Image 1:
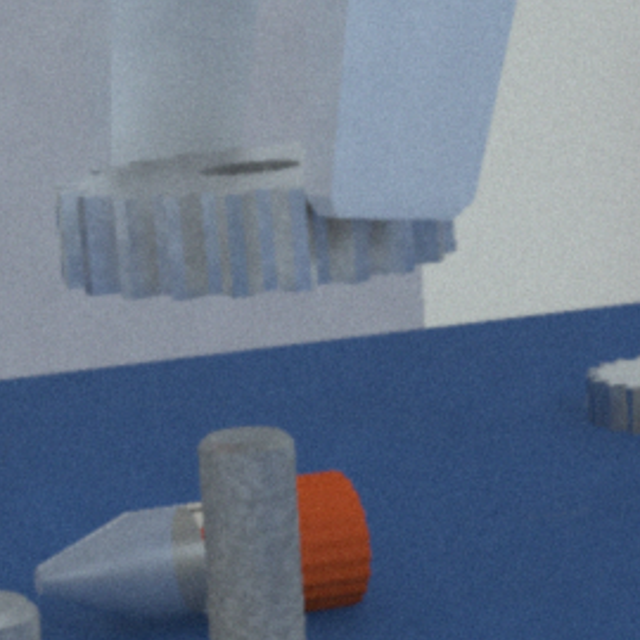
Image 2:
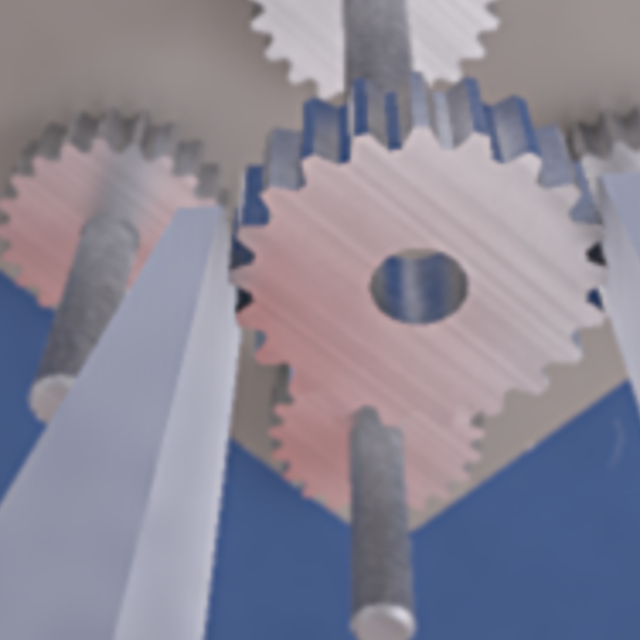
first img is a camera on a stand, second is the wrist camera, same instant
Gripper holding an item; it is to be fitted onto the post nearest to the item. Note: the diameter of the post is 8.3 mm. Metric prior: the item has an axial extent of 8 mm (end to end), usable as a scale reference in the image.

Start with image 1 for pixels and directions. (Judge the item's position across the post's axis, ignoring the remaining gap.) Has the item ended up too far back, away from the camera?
No
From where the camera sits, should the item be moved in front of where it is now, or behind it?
behind
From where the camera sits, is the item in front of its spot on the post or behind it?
in front
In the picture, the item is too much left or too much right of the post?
Too much right
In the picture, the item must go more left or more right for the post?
More left
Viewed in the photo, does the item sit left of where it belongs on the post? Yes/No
No
